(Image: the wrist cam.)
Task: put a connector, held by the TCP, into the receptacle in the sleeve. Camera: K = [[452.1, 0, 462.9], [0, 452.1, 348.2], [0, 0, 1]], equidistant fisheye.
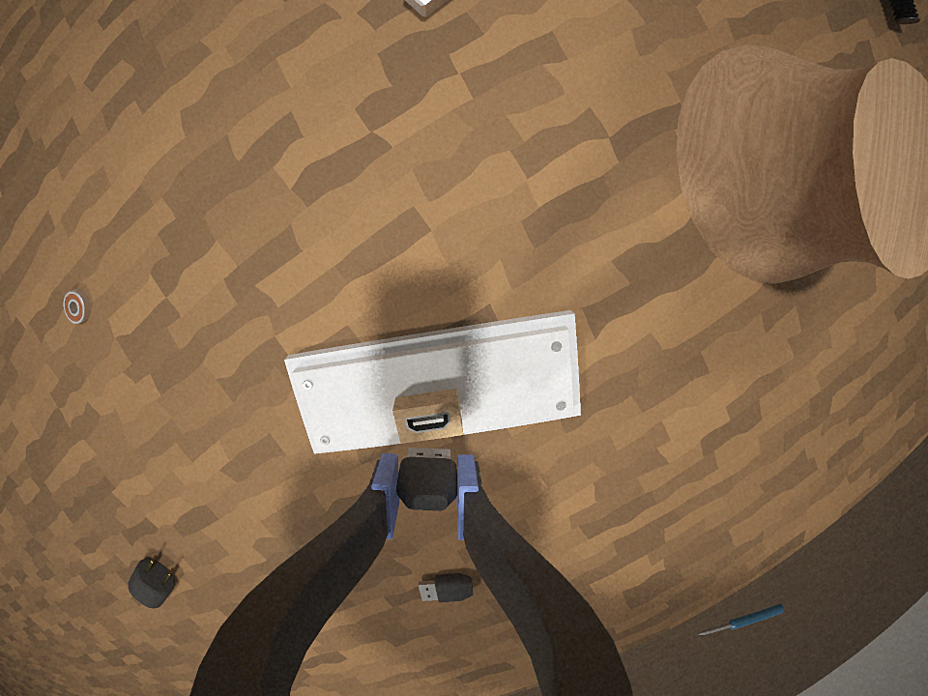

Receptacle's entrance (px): [428, 423]
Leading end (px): [429, 453]
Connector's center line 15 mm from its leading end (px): [427, 478]
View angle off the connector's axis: 31.0°
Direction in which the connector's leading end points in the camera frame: [-0.03, -0.30, 0.95]
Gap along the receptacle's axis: 14 mm
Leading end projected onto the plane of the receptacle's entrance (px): [430, 433]
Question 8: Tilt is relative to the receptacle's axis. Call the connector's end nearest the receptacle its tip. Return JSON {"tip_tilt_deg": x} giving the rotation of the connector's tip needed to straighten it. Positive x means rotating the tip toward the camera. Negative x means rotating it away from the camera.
{"tip_tilt_deg": 1.8}
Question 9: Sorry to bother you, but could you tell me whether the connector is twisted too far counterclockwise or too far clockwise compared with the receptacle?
Clockwise
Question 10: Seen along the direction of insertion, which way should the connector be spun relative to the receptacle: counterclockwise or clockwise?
It should be spun counterclockwise.
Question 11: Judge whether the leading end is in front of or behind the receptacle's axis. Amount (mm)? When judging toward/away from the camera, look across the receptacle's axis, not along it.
Behind, 4 mm
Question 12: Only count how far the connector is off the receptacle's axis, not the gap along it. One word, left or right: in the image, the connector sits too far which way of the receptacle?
right
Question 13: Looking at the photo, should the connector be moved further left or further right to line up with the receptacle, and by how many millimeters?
Further left, 1 mm
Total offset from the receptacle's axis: 4 mm
